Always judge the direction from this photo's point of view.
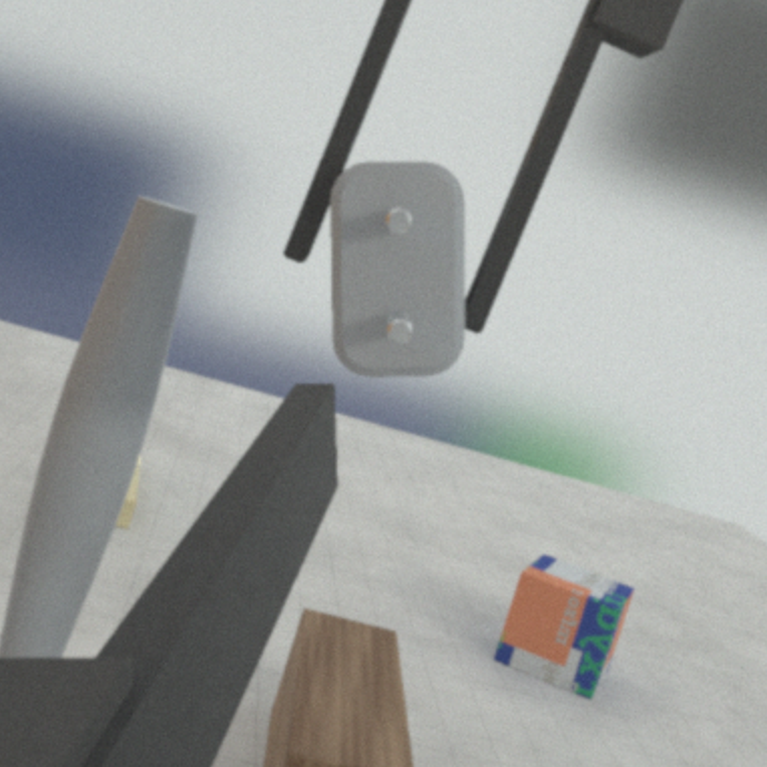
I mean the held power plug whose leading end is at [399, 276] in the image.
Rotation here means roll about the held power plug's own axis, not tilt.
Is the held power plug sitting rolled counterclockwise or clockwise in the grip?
Counterclockwise
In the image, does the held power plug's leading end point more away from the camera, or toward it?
Toward
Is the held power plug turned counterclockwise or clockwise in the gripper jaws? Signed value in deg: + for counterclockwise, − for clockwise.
+22.4
